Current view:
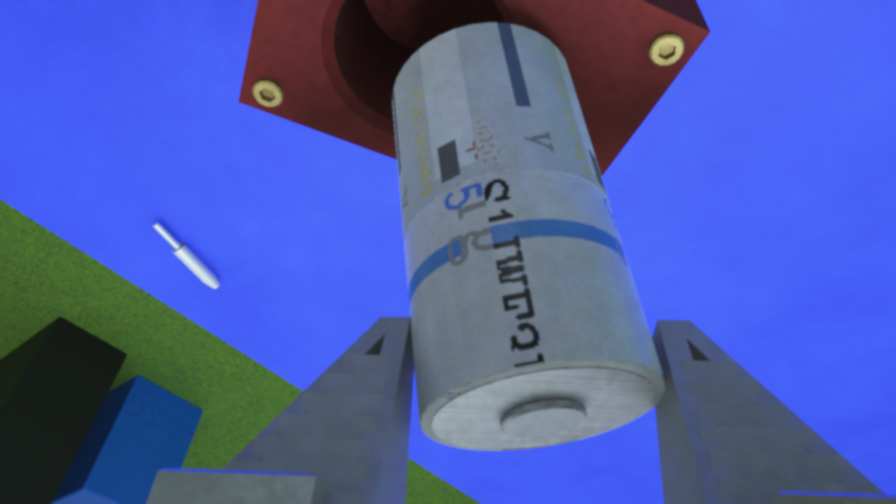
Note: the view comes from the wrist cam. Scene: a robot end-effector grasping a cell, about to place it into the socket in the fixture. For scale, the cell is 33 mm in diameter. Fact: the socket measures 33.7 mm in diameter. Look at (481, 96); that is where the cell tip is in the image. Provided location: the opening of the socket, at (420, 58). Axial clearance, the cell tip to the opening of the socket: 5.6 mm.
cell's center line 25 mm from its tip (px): (501, 202)
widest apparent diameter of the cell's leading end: 179 px
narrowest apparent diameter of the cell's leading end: 132 px
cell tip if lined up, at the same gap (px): (417, 73)
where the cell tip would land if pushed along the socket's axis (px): (482, 81)
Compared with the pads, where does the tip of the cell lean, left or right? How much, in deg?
9° left
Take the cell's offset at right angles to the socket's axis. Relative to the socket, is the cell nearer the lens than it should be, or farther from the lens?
Farther
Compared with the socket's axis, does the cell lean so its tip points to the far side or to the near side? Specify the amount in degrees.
10° to the near side
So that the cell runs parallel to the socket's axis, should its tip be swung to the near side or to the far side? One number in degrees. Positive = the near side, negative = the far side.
-10
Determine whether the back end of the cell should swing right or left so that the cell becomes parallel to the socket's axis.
left
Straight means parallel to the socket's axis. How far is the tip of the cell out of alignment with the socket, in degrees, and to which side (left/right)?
11 degrees, left
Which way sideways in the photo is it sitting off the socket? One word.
right
